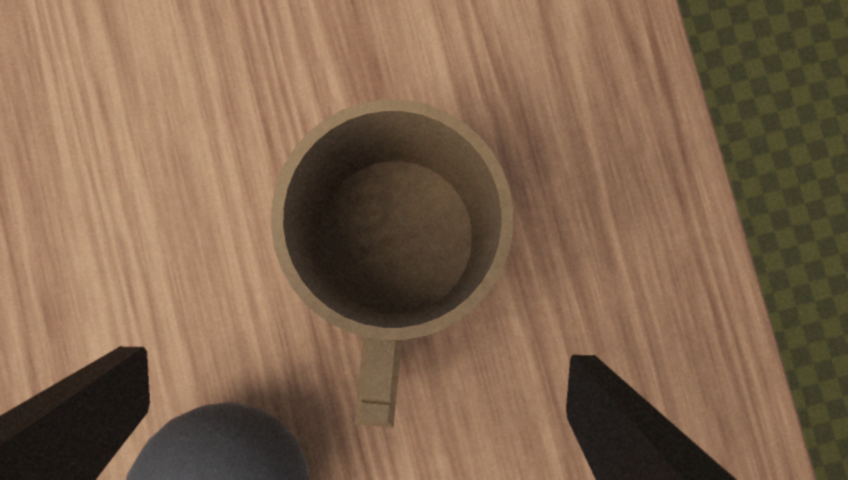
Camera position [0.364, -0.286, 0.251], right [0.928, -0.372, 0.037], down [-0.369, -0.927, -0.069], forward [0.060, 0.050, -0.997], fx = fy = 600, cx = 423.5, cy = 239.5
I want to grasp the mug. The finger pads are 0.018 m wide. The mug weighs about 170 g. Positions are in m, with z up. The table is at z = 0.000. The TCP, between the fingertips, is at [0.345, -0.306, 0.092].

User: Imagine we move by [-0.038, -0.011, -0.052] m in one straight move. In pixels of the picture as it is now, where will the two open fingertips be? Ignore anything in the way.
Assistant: [116, 427] and [437, 431]

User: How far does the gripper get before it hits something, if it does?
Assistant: All the way

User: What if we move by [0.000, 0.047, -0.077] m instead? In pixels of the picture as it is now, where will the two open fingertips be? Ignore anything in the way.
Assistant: [189, 233] and [468, 240]

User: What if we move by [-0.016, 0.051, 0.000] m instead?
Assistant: [21, 217] and [439, 228]

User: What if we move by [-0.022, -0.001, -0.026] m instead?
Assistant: [116, 393] and [479, 398]

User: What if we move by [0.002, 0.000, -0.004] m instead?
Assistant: [161, 372] and [571, 379]
